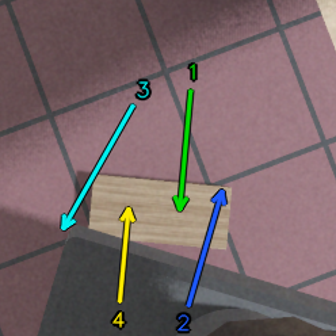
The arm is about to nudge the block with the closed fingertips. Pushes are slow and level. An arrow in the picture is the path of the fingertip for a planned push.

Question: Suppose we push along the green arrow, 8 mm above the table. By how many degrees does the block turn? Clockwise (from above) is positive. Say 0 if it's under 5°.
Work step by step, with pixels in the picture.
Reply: The push goes from (190, 91) to (179, 209).
In the picture, it goes mostly down.
The center of mass is at (159, 211).
The push's line passes right of the center of mass.
Pushing down, right of the center of mass, turns it clockwise.
Answer: 22
